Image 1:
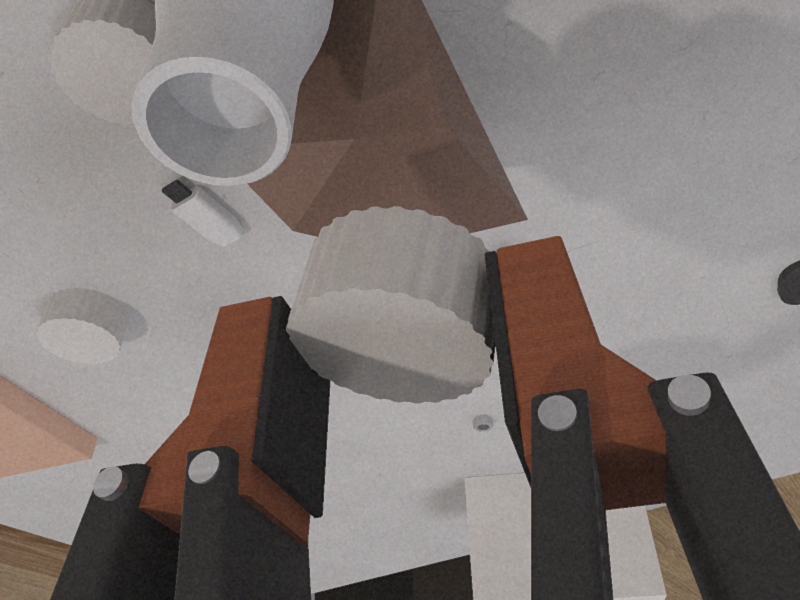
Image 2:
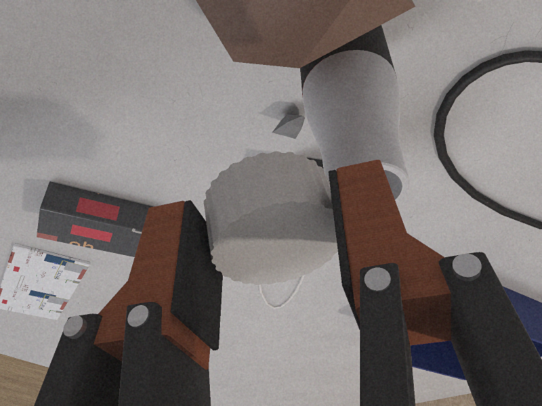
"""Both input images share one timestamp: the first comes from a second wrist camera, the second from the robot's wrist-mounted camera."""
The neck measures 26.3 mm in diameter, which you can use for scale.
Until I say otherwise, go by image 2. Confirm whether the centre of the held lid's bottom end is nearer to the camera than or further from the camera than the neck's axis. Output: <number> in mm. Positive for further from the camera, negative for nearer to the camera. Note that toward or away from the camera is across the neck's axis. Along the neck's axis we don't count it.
-22.9

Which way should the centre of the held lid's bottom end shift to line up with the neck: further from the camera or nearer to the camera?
Further

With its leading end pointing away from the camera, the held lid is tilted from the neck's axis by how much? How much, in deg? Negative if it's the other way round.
1.2

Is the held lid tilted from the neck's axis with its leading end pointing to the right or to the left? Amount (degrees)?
10.8 degrees left

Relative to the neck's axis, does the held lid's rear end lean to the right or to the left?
Right
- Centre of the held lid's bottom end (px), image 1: [405, 274]
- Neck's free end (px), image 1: [212, 128]
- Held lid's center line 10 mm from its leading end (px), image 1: [395, 321]
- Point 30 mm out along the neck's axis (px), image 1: [178, 262]
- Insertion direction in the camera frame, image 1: [-0.01, -0.78, 0.63]
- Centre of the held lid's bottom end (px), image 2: [267, 198]
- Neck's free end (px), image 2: [367, 191]
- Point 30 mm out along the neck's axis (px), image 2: [383, 274]
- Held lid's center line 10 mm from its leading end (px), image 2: [274, 227]
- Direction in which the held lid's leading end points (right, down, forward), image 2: [-0.20, -0.74, 0.64]
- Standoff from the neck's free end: 16.8 mm
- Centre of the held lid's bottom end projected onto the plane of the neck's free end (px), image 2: [266, 152]
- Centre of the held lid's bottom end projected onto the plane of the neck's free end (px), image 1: [403, 206]

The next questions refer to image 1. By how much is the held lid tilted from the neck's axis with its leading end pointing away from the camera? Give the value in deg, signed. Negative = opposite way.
-4.7

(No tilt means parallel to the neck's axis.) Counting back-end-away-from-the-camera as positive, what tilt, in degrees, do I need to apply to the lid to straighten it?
-4.7 degrees
